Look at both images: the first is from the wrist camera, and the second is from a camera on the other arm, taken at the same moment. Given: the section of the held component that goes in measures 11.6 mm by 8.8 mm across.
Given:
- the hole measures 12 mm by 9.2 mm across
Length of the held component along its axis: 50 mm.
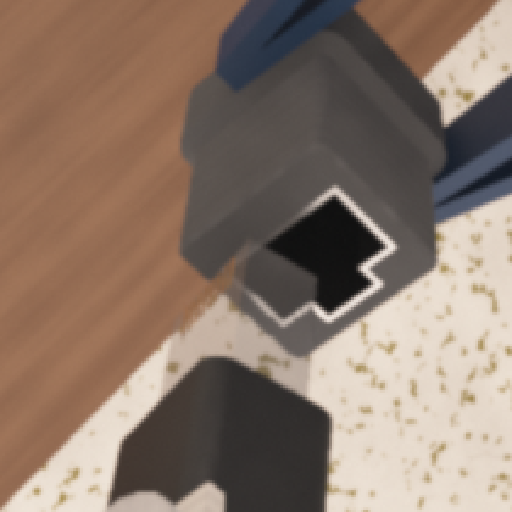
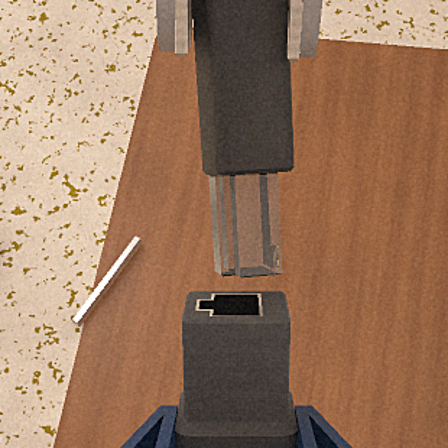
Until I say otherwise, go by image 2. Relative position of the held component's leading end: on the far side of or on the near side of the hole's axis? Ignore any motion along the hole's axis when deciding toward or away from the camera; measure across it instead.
far side
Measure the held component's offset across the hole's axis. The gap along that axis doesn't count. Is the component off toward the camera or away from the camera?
away from the camera
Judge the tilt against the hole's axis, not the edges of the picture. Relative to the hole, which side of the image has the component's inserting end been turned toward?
Right
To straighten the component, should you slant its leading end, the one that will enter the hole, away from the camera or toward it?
away
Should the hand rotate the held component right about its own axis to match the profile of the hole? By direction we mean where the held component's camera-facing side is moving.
no
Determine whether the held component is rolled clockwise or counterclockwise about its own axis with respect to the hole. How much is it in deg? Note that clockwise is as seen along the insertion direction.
counterclockwise, 12.9°
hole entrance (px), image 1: (308, 258)
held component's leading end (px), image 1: (244, 297)
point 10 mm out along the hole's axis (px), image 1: (305, 329)
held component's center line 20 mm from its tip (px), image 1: (217, 480)
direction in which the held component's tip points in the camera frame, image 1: [0.07, -0.69, 0.72]
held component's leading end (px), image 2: (252, 271)
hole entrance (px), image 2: (236, 304)
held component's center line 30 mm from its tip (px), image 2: (241, 66)
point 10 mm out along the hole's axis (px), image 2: (236, 240)
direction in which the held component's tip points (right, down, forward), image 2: [0.06, 0.95, 0.30]
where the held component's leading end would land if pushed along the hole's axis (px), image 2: (252, 296)
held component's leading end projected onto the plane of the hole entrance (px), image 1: (247, 270)
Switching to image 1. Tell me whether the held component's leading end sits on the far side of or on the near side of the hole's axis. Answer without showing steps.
far side
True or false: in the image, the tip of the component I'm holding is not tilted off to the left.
True
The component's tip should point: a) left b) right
a
